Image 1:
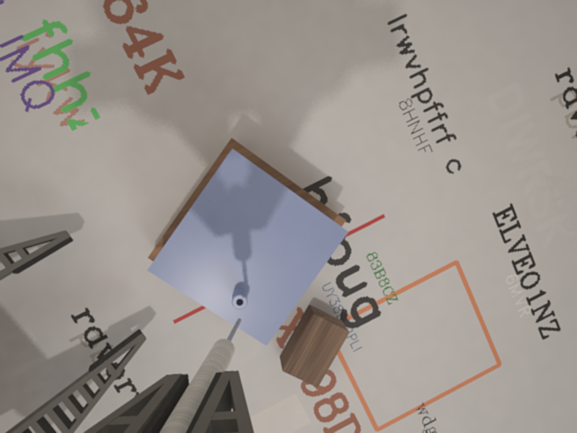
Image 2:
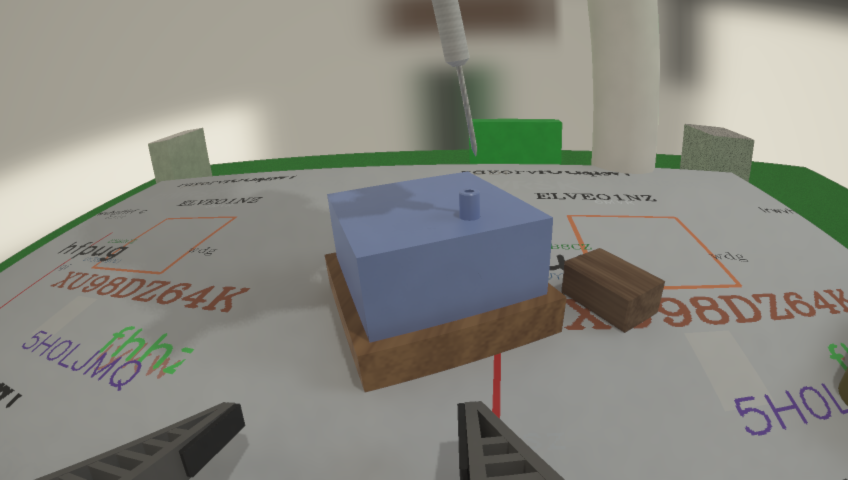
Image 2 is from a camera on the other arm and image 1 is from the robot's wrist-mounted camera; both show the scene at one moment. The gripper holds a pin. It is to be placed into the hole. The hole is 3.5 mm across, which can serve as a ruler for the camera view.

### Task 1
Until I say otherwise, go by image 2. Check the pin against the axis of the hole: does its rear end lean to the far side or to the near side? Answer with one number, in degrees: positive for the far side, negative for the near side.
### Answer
-6
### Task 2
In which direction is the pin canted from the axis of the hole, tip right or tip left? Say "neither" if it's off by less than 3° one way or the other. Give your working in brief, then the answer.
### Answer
Tip at [475, 156]
50 mm back along its center line: [446, 7]
If it were straight, that would be at [469, 6]
The difference has a component of 22.9 px left
At about 3.23 px/mm, that's 22.9 / 3.23 = 7.1 mm
Its rear end leans asin(7.1 / 50) = 8° that way, so its tip points right
Answer: Right
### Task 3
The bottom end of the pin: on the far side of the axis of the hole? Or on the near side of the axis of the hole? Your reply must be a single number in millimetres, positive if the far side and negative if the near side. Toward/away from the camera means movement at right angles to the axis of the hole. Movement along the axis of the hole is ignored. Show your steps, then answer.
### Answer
Image 2: tip at [475, 156], hole at [469, 191]
Image 1: tip at [240, 318], hole at [239, 302]
Let g be the gap along the axis, d the offset away from image 2's camera, and s the offset to the right in image 2
s ≈ 2.5 mm
In image 2 it looks 11.7 mm out along the axis: 0.95 g + 0.3 d = 11.7
In image 1 it looks 0.5 mm across the axis (right is positive): 0.86 d + 0.52 s = 0.5
Solving: g = 12.6 mm, d = -0.9 mm
Answer: -0.9
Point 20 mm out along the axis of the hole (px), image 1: [239, 319]
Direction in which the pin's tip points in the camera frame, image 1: [0.06, -0.04, 1.00]
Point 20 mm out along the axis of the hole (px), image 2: [467, 134]
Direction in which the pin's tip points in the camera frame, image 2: [0.21, 0.85, 0.48]
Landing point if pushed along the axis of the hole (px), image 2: [476, 191]
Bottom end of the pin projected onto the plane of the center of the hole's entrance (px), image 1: [240, 307]
